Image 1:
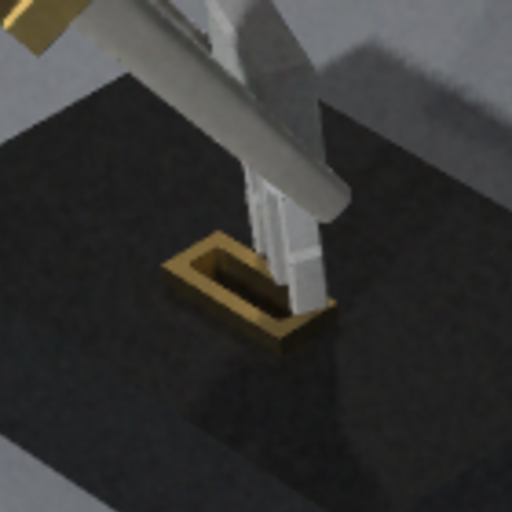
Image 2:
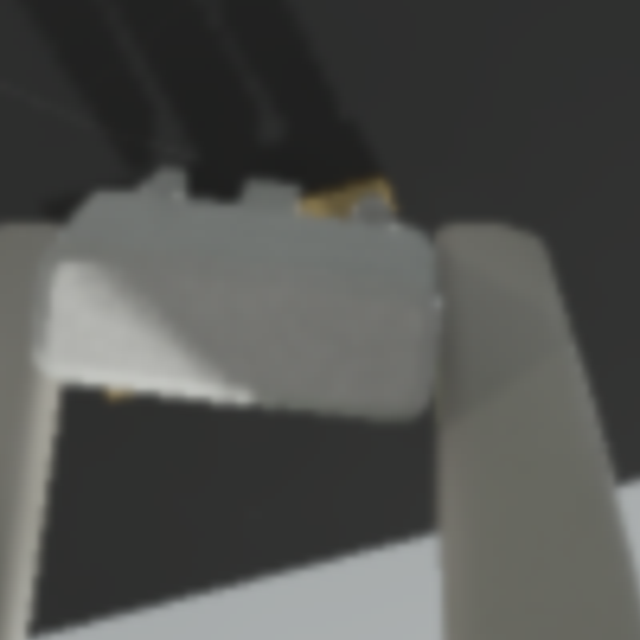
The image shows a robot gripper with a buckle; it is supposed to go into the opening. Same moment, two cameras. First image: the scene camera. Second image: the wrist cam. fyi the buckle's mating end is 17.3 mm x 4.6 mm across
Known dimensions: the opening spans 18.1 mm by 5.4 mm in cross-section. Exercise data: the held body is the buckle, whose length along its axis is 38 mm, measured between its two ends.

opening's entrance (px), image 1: (248, 283)
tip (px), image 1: (291, 276)
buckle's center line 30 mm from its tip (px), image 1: (265, 83)
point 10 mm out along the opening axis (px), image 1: (239, 221)
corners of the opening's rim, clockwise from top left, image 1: (185, 264), (217, 245), (312, 303), (280, 323)
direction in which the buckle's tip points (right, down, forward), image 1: [-0.01, 0.69, 0.72]
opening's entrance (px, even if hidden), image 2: (245, 290)
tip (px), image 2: (270, 215)
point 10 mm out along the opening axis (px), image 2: (236, 320)
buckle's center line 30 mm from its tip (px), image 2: (244, 303)
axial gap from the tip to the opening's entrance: 0.1 mm
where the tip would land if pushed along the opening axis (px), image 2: (270, 215)
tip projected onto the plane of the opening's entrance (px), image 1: (291, 277)

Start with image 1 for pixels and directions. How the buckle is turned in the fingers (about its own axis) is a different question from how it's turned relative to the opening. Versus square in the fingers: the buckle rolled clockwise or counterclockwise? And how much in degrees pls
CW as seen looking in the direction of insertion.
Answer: clockwise, 7°

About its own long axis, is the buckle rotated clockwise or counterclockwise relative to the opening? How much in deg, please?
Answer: clockwise, 22°

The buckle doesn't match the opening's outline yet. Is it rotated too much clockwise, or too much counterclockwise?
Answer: It's rotated too much clockwise.

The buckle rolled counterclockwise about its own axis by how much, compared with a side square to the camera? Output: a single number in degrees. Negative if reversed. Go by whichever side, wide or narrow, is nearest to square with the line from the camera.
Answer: 15

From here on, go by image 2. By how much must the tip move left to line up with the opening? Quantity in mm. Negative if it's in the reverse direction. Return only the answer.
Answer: 1.8

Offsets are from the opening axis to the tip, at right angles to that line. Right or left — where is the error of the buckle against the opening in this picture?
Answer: Right
